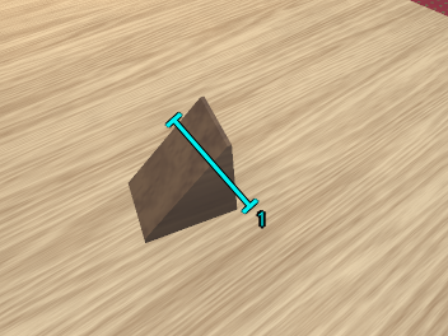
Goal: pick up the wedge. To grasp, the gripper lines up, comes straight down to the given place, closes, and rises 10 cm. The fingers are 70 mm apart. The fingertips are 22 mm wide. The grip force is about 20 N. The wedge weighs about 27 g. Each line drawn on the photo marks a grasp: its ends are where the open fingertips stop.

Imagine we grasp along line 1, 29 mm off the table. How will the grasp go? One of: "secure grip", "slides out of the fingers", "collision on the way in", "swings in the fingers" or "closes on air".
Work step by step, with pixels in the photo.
Open fingertips: [173, 119] and [249, 206]
Way in: clear.
The fingers overlap it by 16 mm from their tips.
Width at the pads: 40 mm
Once gripped, the pads press on it about 5° from head-on.
Weight: about 27 g
Center of mass: [190, 173], 10 mm horizontally from the middle of where it's gripped
The pads can hold that.
Answer: secure grip
